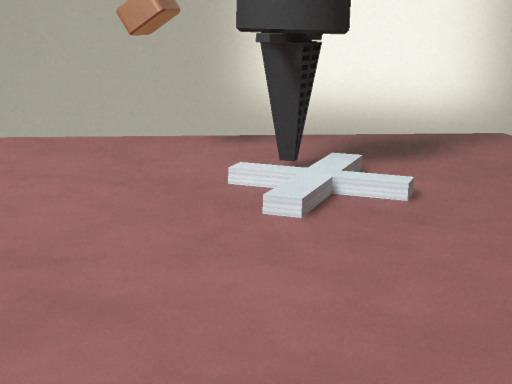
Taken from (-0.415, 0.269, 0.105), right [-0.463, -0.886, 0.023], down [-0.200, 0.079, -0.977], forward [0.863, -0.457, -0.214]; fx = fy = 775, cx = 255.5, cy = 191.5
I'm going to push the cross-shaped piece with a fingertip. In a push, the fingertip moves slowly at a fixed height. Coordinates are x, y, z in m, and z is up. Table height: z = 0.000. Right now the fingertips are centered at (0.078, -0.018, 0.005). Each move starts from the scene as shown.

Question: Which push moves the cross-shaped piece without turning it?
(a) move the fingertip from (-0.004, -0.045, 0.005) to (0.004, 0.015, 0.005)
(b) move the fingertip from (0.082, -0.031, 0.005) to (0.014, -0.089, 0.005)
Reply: (a)

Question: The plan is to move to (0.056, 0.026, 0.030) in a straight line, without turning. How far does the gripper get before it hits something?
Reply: All the way

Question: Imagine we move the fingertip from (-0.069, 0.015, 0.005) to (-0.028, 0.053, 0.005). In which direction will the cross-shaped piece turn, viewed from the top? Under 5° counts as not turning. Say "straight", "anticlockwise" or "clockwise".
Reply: clockwise

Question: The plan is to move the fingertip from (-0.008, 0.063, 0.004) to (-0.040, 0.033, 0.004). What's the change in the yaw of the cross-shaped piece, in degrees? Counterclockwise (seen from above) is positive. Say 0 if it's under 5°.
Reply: 17

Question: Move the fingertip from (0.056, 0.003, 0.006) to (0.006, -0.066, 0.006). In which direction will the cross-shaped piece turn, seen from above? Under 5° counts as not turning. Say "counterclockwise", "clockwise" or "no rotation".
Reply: clockwise

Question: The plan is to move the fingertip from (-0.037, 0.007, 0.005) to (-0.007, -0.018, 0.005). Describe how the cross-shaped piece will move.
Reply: It slides, and turns counterclockwise by about 15° (seen from above).

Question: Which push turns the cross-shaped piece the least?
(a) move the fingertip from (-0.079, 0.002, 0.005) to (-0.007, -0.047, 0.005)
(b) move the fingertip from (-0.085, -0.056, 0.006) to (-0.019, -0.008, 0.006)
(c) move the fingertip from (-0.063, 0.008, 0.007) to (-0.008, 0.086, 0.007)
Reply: (b)

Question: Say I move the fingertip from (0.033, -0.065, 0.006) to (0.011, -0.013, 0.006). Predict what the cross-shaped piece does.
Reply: It slides, and turns counterclockwise by about 10° (seen from above).

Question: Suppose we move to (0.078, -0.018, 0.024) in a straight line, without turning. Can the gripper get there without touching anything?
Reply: Yes

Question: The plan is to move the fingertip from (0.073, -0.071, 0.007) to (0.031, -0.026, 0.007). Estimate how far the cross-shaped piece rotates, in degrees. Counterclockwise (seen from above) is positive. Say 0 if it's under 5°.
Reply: 0

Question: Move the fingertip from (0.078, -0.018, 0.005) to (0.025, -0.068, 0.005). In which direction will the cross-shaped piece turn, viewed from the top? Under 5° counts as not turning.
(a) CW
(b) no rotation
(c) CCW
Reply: a

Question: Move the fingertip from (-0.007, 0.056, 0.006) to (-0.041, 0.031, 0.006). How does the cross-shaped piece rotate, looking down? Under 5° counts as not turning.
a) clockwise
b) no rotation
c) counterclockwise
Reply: c

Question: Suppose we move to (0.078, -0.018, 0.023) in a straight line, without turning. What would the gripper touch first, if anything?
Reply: Nothing
